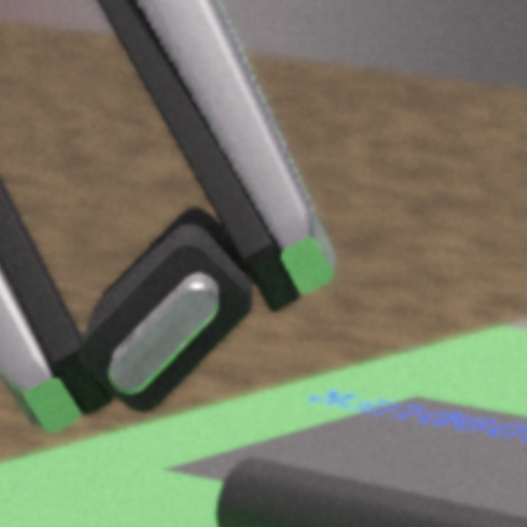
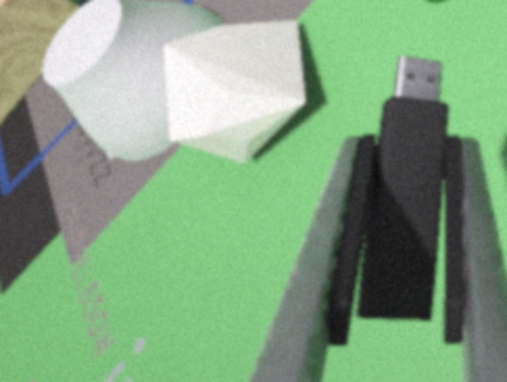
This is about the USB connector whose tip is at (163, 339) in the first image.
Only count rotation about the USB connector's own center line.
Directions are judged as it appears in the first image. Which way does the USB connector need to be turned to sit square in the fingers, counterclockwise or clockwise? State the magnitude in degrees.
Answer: clockwise, 17°
